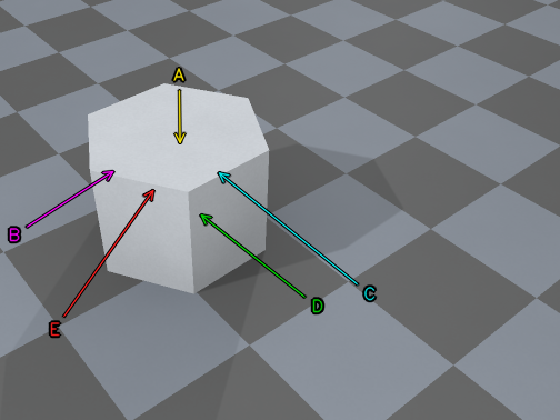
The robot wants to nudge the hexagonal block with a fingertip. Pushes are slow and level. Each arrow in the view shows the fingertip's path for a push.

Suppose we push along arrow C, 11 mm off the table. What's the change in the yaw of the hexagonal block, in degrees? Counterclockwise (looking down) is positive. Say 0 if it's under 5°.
34
